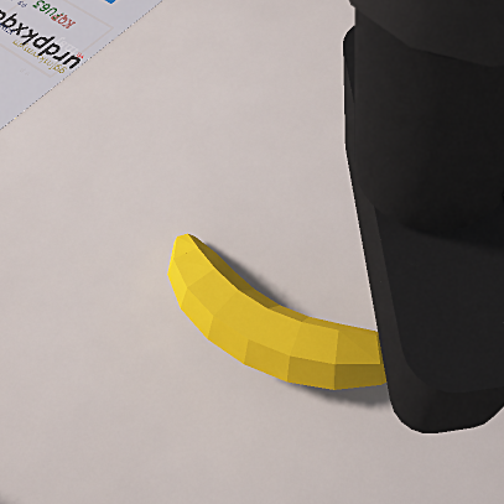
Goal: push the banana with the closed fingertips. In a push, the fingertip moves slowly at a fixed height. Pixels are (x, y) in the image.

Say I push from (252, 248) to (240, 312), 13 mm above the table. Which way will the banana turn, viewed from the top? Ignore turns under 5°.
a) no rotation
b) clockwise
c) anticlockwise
c
